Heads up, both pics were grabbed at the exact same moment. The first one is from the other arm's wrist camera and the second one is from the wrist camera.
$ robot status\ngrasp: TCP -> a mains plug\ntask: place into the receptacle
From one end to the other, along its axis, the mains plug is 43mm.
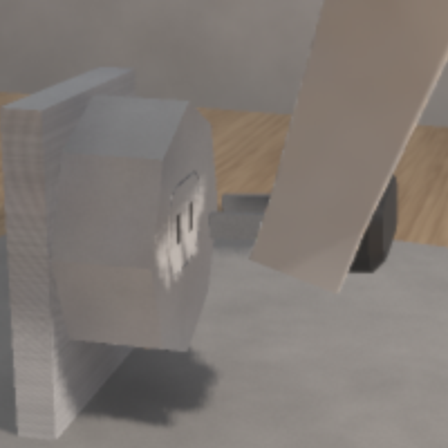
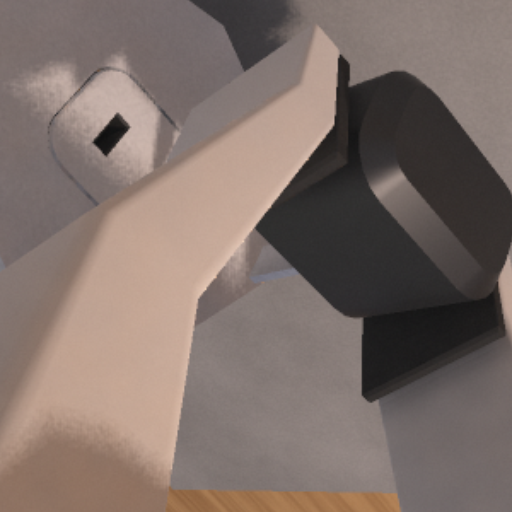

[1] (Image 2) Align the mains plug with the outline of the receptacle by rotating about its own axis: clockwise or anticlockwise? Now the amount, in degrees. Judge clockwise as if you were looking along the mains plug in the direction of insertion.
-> 7° clockwise

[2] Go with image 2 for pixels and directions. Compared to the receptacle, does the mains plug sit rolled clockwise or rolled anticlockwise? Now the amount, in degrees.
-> 7° anticlockwise

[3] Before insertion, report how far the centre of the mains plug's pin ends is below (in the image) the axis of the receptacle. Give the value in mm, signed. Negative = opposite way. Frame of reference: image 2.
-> +16

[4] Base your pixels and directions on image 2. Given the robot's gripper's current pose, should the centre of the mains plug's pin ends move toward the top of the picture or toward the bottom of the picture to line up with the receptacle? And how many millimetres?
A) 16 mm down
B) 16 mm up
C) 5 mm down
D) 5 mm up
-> B

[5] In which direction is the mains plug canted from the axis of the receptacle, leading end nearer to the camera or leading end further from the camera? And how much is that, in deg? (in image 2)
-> 3° further

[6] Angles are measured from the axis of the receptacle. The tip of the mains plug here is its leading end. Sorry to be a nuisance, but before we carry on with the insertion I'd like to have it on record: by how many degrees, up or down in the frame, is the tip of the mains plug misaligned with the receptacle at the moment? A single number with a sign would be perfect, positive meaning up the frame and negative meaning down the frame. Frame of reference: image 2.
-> +4°

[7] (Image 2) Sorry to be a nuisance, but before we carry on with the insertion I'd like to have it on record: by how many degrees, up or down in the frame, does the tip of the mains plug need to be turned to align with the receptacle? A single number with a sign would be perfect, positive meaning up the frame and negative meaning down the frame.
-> -4°

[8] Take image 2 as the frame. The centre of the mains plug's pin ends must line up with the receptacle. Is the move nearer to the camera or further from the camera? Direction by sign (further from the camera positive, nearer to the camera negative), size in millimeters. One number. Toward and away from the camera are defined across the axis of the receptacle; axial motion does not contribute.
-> 0
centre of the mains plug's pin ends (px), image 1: [216, 215]
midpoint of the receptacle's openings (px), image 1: [184, 223]
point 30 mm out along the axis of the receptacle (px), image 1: [297, 232]
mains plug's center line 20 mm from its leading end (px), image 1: [295, 216]
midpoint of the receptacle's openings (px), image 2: [138, 164]
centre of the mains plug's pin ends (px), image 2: [231, 239]
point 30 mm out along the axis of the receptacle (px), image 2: [271, 100]
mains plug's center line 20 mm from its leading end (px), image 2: [326, 215]
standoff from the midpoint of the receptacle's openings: 12 mm
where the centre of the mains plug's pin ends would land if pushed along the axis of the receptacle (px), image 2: [181, 258]
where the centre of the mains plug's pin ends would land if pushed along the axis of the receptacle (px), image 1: [169, 212]
